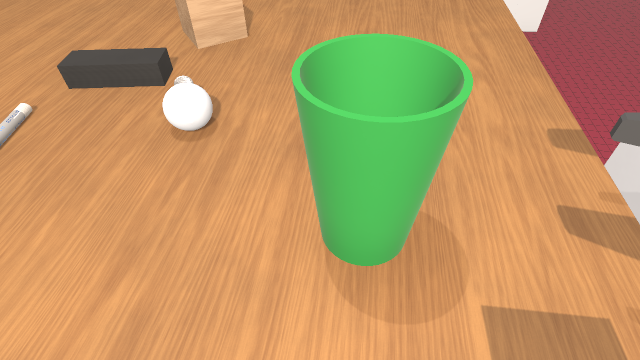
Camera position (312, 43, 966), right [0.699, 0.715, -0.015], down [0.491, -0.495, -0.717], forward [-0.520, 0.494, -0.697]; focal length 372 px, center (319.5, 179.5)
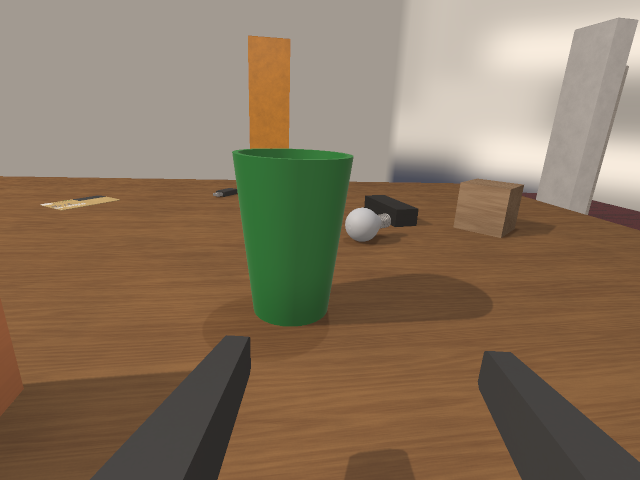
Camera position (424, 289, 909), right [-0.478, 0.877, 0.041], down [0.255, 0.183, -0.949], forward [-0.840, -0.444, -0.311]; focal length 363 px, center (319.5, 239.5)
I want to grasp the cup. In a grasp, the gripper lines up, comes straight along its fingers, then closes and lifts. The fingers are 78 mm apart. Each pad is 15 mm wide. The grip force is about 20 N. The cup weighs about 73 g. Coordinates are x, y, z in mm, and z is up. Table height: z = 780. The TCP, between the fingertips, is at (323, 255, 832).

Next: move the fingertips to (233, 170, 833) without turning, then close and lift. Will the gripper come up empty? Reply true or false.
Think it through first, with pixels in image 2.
Open fingertips: (235, 239) and (354, 245)
Their height above the table: 53 mm
Way in: clear.
The fingers overlap it by 22 mm from their tips.
Width at the pads: 60 mm
Once gripped, the pads press on it about 20° from head-on.
Weight: about 73 g
Center of mass: (292, 238)
The pads can hold that.
Answer: false

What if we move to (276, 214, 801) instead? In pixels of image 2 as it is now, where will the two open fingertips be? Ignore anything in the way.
(247, 332) and (395, 341)

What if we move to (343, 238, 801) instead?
(175, 444) and (403, 459)

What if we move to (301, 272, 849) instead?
(327, 296) and (548, 309)

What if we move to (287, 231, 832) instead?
(260, 294) and (433, 304)

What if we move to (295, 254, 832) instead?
(292, 316) and (484, 327)

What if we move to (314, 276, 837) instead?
(317, 347) and (555, 361)

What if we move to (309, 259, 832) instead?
(283, 336) and (496, 349)
